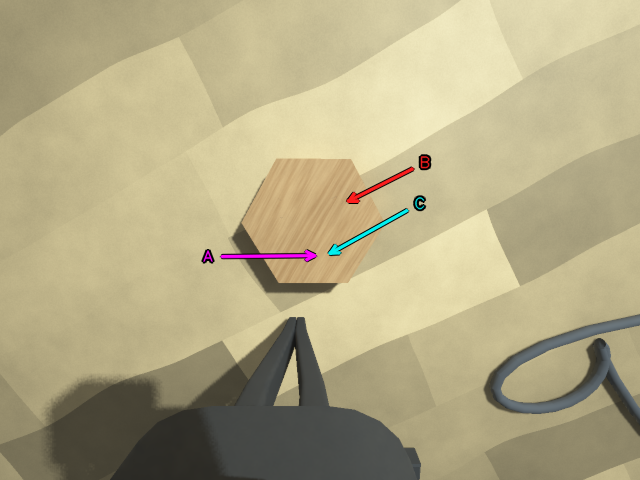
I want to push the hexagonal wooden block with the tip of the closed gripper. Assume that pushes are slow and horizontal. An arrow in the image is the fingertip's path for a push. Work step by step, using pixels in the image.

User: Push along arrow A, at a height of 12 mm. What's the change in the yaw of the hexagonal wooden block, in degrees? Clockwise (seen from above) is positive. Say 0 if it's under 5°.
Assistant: Center of mass: (313, 222)
Path: (222, 256) to (314, 255)
Looking along the push, its line passes 20 mm right of the center of mass.
Pushing on the right turns it counterclockwise.
Answer: -27
